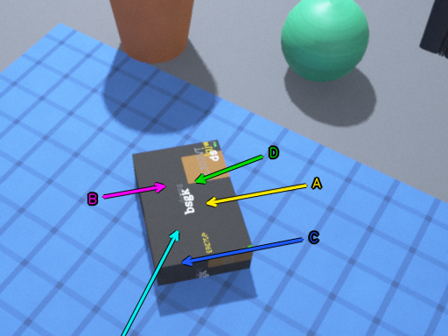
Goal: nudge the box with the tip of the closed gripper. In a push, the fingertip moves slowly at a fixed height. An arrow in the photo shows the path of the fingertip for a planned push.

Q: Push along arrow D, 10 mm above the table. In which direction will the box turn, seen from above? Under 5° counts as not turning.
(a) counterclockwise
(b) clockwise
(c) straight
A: a
